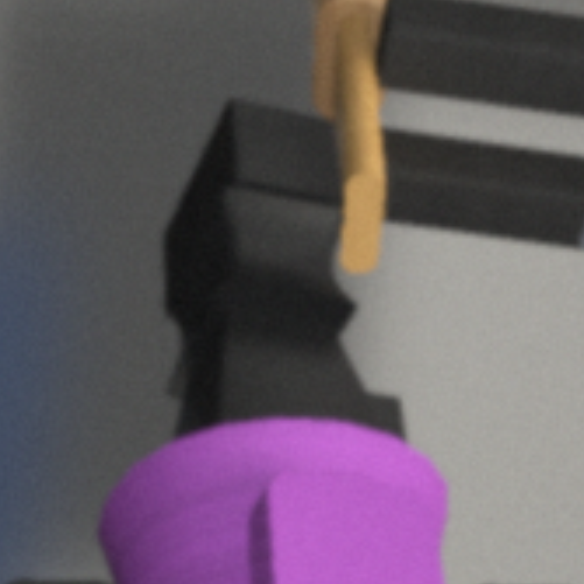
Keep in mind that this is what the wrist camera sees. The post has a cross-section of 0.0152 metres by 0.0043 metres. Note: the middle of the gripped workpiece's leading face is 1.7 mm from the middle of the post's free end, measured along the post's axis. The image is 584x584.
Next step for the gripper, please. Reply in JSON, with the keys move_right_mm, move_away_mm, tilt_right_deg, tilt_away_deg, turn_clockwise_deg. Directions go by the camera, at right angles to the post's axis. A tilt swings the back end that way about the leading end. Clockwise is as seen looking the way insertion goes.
{"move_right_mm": 12.8, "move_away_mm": 8.4, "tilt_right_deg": -3, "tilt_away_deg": -7, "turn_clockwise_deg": -19}
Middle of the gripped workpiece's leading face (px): (245, 180)
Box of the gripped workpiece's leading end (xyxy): [160, 94, 337, 256]
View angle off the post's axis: 42°
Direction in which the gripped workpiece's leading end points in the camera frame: [-0.06, -0.75, 0.66]
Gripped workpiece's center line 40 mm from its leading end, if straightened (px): (241, 467)
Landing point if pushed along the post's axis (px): (245, 170)
